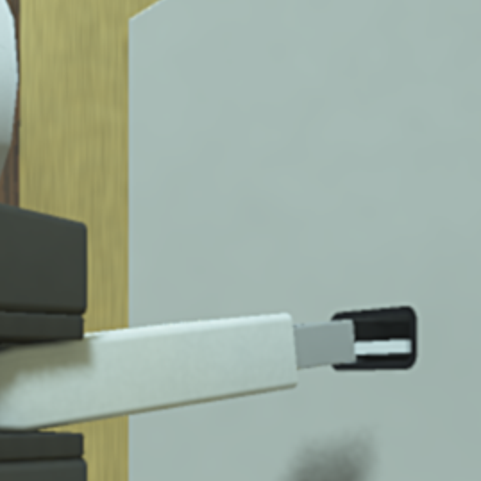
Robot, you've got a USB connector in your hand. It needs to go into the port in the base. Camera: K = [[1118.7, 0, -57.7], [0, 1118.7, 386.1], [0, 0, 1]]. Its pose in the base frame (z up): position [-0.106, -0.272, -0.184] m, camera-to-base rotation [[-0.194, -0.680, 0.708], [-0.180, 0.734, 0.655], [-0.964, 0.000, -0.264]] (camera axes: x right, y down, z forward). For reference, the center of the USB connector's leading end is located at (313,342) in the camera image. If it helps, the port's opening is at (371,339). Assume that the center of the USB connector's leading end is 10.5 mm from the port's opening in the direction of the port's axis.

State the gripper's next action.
Tilt the USB connector's tail end 6 degrees toward the top of the picture and 9 degrees to the far side, pivoting on its tip. Shift the USB connector 3 mm to the far side. Then push it straight in.

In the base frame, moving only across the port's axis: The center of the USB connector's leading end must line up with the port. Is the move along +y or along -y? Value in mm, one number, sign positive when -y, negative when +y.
-2

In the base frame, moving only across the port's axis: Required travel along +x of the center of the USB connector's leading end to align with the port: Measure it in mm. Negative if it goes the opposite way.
3

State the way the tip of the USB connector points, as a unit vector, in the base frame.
[0.24, 0.07, -0.97]

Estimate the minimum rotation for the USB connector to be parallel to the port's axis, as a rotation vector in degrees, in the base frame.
[-1, 11, 1]

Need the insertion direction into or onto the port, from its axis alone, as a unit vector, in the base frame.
[0.06, 0.05, -1.00]

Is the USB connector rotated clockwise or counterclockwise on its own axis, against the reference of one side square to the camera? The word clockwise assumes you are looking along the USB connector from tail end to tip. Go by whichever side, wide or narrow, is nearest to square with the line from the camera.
Clockwise
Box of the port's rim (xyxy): [335, 314, 410, 363]
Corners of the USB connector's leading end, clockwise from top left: (272,325), (353,319), (357,360), (275,363)
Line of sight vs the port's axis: 49 degrees
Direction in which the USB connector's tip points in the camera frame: [0.87, -0.12, 0.47]
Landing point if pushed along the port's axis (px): (388,343)
